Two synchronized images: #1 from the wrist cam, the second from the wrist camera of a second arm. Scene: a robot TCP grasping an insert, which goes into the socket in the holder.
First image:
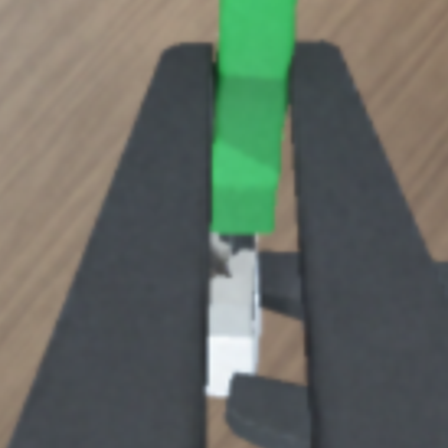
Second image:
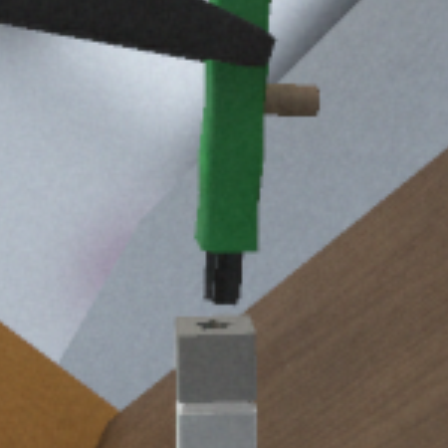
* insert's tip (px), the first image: [238, 240]
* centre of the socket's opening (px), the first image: [214, 262]
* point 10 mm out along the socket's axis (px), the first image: [210, 215]
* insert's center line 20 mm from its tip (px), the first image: [247, 130]
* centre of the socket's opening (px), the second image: [213, 324]
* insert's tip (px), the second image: [222, 301]
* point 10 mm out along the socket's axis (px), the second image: [212, 240]
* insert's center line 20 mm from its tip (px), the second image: [232, 130]
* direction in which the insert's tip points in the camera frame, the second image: [-0.05, 1.00, 0.06]
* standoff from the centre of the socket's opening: 3.4 mm
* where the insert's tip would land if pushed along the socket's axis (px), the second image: [223, 330]
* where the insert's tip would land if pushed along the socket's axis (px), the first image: [238, 255]
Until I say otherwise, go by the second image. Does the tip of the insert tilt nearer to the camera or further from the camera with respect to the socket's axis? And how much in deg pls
4 degrees further
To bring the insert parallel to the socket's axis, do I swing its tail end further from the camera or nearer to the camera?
further
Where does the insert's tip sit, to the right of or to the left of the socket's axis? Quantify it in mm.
1.1 mm right
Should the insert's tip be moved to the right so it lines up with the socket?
no
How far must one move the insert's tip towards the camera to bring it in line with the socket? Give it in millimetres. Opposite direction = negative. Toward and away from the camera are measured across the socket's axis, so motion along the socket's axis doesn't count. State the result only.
-2.8
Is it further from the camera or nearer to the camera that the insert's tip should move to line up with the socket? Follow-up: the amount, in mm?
2.8 mm further
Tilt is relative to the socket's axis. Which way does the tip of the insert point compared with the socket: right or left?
Left
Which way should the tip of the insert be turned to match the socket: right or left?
Right
